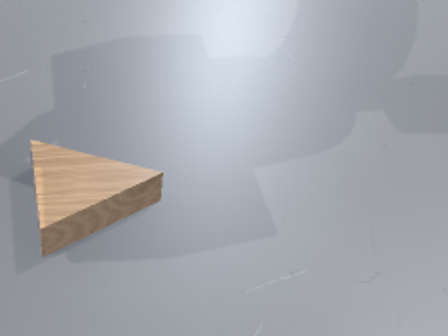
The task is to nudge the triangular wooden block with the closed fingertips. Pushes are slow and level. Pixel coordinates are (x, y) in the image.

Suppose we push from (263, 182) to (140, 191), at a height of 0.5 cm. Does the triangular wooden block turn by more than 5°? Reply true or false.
false
